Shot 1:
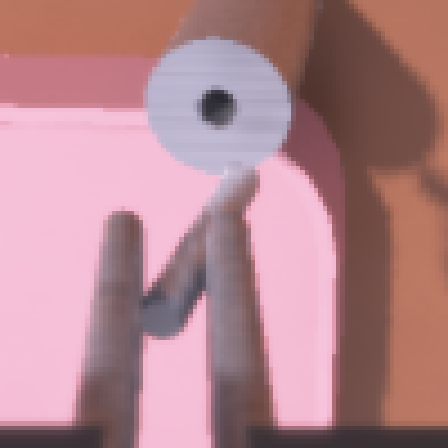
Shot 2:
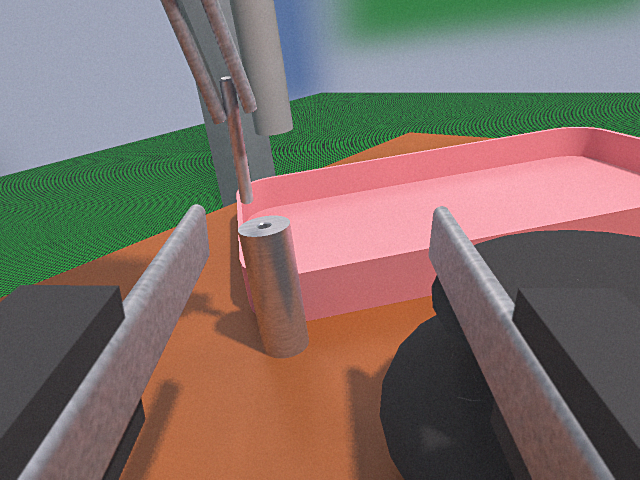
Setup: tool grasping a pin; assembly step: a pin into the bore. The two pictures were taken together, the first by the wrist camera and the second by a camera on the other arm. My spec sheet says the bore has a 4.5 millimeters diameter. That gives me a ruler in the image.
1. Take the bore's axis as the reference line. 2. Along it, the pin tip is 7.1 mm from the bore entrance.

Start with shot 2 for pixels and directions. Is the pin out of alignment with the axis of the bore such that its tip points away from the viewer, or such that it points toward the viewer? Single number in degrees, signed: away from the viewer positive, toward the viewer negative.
8

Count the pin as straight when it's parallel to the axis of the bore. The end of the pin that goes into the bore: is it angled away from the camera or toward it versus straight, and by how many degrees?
Away from the camera, 8°

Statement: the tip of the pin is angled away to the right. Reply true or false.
false

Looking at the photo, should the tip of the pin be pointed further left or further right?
It should be pointed further right.

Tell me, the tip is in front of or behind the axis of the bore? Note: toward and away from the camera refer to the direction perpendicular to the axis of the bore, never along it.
Behind

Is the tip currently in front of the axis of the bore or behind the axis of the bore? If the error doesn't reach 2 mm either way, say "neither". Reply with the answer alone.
Behind
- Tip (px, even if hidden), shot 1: (242, 179)
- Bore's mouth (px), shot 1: (217, 108)
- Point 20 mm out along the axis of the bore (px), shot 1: (185, 182)
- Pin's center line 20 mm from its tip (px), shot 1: (207, 238)
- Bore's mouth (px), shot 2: (264, 225)
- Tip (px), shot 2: (247, 202)
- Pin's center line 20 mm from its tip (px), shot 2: (237, 144)
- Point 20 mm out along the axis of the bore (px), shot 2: (252, 166)
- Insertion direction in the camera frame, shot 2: [0.12, 0.90, 0.41]
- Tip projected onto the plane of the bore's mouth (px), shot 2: (251, 221)
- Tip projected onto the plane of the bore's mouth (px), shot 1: (251, 153)

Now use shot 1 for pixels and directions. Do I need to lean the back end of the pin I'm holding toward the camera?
No.

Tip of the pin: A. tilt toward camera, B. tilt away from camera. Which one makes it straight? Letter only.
A

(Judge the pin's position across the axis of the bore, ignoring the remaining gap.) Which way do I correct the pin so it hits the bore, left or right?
left

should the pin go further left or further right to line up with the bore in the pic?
further left
